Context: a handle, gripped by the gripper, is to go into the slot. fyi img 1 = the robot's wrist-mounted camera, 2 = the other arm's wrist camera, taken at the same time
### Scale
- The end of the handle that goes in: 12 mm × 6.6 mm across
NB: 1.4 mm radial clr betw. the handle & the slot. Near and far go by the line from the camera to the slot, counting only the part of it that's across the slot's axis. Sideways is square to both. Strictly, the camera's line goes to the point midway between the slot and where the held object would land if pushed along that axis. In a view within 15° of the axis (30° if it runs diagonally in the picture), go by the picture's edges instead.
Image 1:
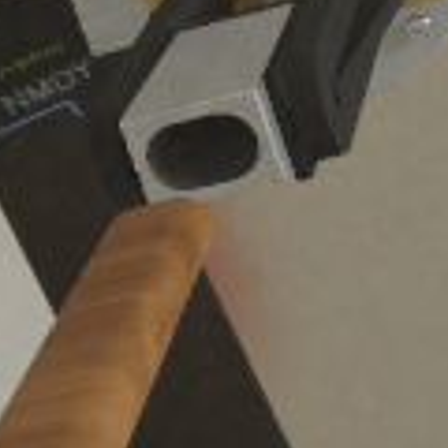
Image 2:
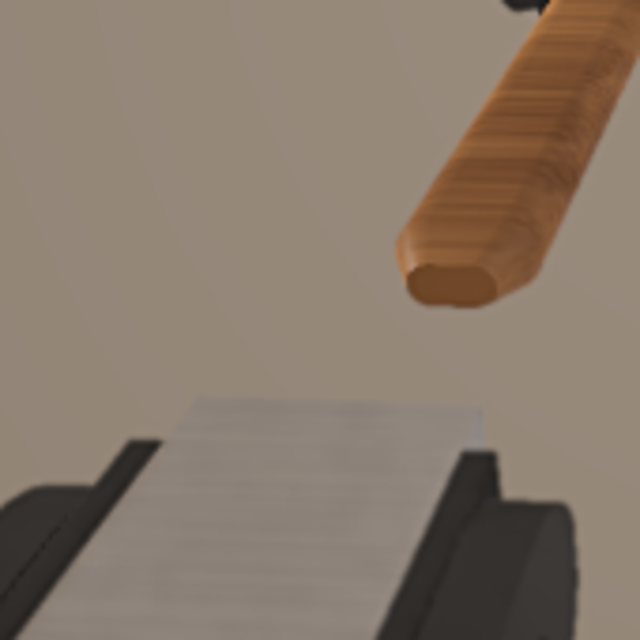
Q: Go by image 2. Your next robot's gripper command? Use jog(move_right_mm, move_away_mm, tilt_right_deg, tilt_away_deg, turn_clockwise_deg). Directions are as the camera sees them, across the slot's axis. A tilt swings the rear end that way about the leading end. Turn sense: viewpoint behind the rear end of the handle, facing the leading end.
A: jog(0.5, 0.5, 0, 0, 0)
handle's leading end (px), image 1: (169,215)
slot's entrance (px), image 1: (202,152)
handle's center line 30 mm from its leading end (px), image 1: (98,359)
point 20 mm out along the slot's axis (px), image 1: (168,223)
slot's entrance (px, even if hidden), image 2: (353,477)
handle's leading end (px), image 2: (451,286)
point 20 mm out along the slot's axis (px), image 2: (457,289)
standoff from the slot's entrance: 19 mm
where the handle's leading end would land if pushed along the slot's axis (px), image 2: (349,468)
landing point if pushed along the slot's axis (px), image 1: (202,147)

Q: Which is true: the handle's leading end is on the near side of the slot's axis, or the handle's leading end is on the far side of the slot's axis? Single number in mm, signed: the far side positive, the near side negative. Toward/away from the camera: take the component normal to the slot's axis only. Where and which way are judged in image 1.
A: -1

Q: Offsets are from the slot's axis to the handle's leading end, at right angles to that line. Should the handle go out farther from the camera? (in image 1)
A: Yes
